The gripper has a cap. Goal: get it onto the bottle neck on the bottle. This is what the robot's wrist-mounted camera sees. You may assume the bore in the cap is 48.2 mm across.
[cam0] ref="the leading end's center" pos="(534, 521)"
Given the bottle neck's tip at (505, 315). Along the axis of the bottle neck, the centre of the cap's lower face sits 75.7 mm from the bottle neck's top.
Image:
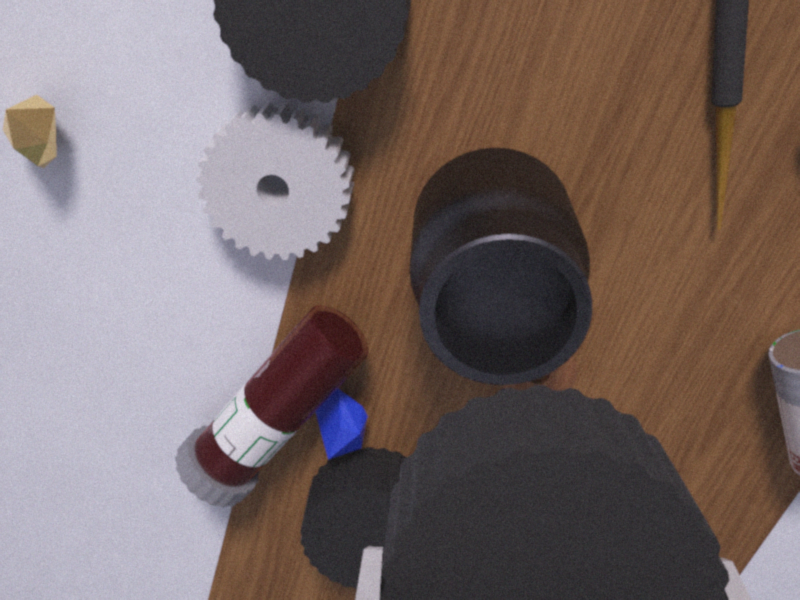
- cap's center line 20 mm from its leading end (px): (548, 588)
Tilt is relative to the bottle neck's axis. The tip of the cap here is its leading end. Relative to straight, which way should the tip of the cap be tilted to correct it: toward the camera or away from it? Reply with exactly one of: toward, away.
toward
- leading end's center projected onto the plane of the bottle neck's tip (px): (505, 318)
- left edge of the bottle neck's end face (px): (423, 326)
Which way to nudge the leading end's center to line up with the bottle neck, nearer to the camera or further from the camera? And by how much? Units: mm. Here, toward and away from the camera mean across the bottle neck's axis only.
nearer, 1.0 mm
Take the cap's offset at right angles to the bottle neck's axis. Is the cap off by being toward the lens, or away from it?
Away from the lens, 1.0 mm.
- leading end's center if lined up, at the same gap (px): (534, 517)
